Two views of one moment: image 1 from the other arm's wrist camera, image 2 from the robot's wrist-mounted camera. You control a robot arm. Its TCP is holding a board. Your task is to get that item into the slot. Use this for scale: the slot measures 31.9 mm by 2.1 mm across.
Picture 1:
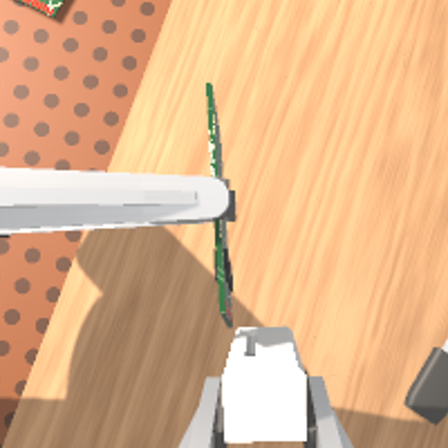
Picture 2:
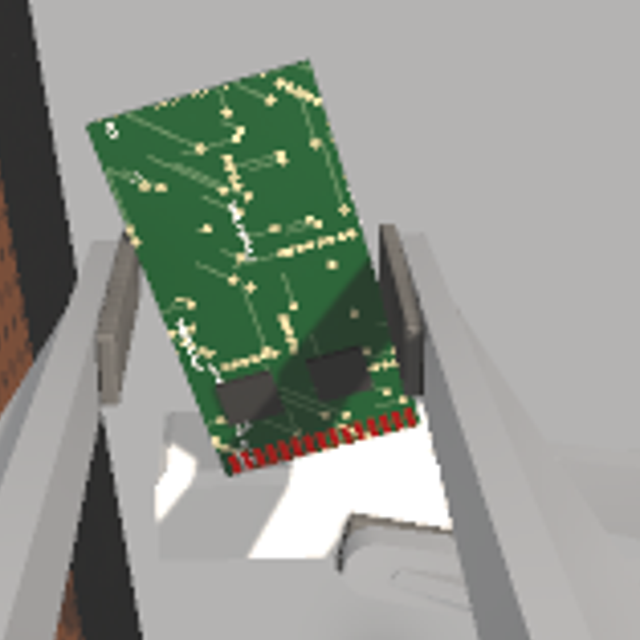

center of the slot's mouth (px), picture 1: (251, 343)
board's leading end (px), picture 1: (227, 321)
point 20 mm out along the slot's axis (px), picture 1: (250, 269)
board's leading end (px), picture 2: (323, 448)
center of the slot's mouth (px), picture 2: (338, 449)
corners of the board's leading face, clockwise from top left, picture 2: (227, 470), (420, 418), (422, 426), (227, 478)
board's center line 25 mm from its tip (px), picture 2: (277, 319)
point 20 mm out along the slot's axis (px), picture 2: (339, 342)
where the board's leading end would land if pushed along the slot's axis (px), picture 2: (323, 479)
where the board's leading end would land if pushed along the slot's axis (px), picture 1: (227, 342)
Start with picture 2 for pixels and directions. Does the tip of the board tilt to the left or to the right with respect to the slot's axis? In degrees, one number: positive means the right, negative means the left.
+16
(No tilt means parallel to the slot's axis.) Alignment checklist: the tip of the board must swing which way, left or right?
left
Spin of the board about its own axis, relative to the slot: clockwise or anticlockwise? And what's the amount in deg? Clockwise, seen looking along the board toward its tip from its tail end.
1 degree anticlockwise
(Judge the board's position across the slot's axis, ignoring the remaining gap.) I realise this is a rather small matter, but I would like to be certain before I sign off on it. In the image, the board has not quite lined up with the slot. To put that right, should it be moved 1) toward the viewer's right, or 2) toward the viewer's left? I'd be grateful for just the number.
1
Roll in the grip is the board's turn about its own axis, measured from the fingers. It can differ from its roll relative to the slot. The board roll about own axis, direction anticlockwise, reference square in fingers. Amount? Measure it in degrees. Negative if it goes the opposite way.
+1
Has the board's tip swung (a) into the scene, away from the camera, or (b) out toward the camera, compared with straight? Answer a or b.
a
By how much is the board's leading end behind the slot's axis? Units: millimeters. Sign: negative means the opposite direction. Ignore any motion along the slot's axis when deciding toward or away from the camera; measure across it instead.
-6.9
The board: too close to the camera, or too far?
Too close
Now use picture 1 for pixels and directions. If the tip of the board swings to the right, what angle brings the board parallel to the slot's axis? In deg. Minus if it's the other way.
-3
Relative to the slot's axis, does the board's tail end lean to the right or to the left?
left
